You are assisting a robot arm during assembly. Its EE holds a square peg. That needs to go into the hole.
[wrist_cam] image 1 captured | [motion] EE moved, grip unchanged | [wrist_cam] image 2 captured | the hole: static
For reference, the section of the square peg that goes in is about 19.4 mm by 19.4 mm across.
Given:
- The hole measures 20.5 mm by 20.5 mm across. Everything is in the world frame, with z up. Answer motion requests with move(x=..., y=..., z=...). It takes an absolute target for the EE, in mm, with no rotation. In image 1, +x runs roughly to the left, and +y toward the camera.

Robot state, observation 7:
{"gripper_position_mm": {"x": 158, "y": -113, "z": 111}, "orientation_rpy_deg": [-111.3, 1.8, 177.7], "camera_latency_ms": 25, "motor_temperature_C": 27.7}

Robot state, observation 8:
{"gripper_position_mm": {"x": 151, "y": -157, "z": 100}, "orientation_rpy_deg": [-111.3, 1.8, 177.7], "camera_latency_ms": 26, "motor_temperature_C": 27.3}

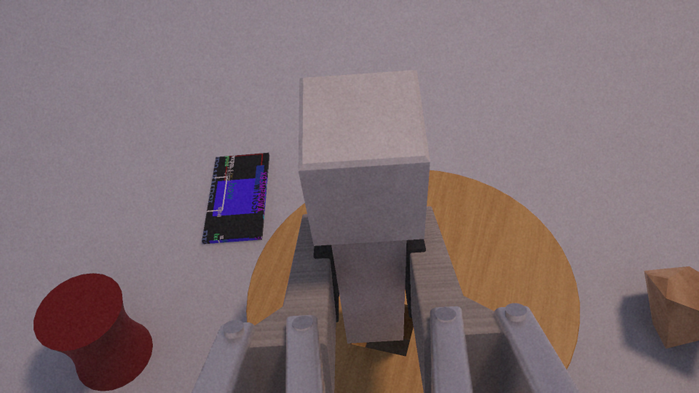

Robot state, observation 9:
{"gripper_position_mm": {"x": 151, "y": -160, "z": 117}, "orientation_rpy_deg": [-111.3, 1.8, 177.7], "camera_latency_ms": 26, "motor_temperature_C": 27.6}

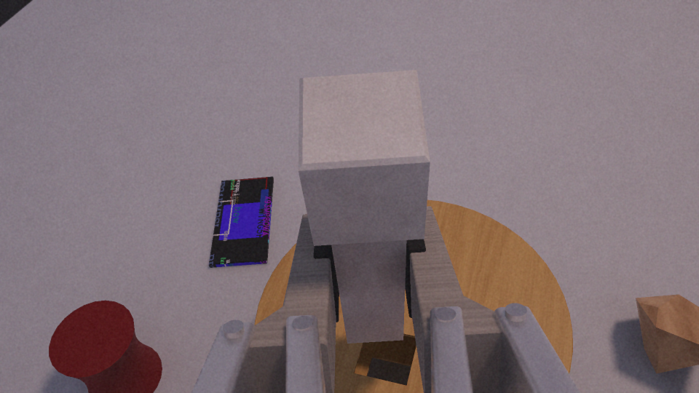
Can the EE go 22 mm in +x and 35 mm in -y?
move(x=173, y=-195, z=117)
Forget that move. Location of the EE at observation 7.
{"x": 158, "y": -113, "z": 111}
